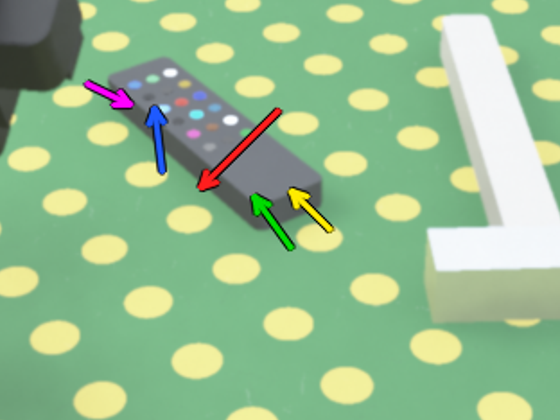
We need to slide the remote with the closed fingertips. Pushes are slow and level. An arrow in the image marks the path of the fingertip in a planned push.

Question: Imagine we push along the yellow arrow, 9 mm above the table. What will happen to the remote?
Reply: It slides along with almost no turn.
